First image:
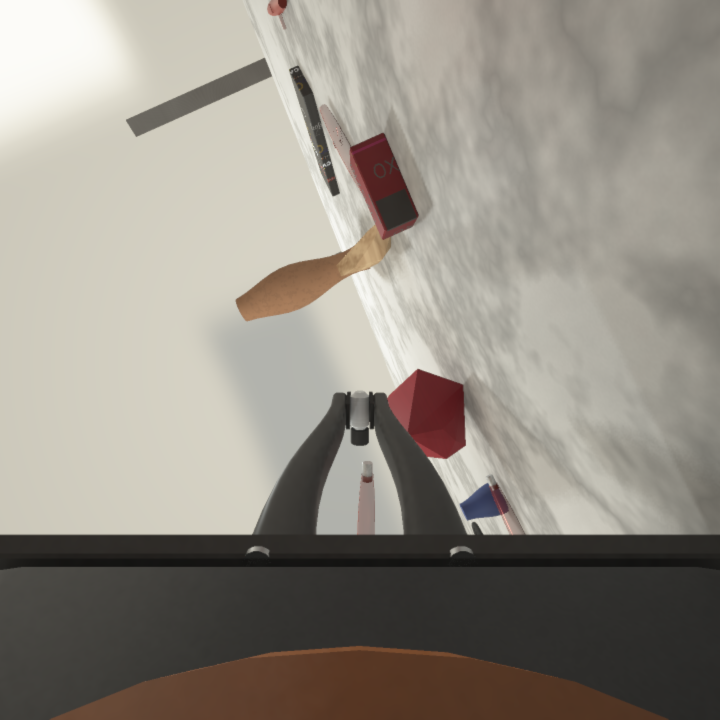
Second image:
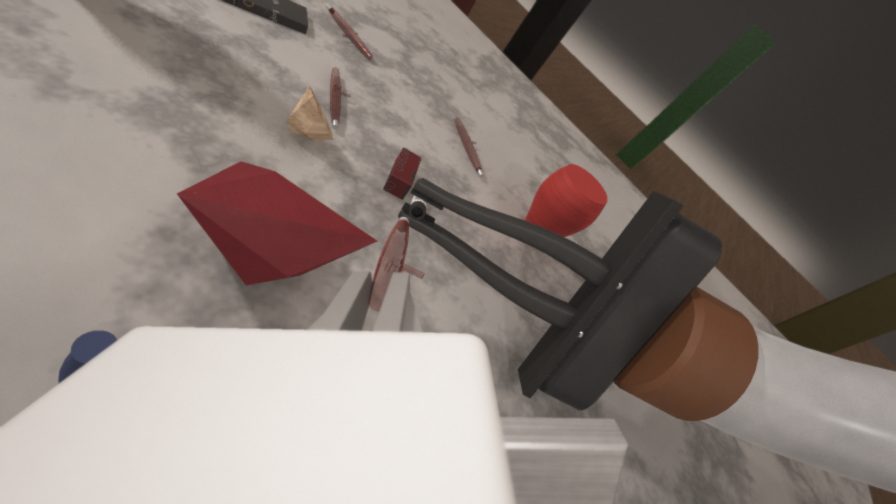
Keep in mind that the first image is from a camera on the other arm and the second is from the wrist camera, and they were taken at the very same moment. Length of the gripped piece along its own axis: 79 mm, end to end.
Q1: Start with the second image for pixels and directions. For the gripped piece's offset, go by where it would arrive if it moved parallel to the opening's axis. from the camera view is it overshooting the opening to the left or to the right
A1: to the left
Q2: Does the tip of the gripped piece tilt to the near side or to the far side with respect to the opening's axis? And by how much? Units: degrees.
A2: far side, 1°
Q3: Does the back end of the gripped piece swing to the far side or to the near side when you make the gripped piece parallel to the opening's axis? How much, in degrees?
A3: far side, 1°
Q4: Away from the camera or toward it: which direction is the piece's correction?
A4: Toward the camera.
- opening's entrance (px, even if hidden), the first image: [359, 443]
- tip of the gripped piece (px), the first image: [367, 462]
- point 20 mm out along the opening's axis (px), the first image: [359, 484]
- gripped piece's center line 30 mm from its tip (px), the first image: [366, 522]
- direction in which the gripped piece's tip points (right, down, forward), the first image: [0.02, -0.99, -0.14]
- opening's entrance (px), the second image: [417, 212]
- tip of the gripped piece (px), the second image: [403, 221]
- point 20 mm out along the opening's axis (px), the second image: [414, 225]
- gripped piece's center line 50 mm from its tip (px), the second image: [391, 262]
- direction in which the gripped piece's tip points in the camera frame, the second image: [-0.01, -0.34, 0.94]
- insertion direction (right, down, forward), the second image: [0.00, -0.36, 0.93]
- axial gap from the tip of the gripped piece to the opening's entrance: 11.2 mm
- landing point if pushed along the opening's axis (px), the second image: [406, 214]
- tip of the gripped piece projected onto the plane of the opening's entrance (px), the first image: [367, 439]
